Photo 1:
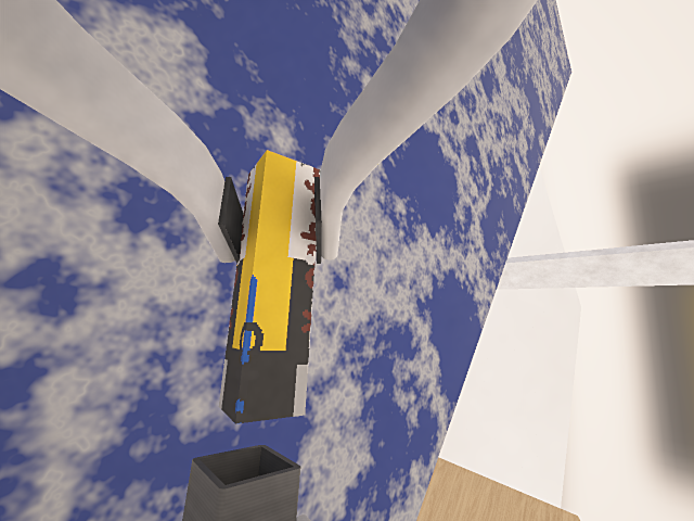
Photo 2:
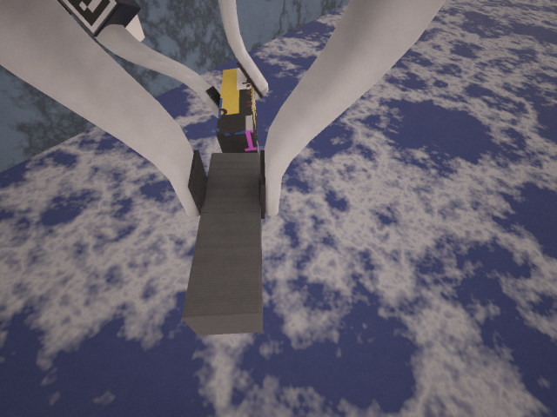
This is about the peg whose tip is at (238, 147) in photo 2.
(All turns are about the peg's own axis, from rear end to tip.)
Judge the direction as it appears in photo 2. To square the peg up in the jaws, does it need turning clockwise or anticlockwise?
Anticlockwise
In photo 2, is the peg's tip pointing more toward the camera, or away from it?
Toward
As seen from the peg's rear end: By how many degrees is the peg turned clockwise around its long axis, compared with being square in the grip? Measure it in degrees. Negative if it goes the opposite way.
-28
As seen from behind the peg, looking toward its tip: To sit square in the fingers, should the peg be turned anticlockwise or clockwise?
Clockwise
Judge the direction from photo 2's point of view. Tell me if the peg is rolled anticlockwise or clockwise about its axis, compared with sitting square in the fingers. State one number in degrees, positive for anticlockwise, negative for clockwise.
-28
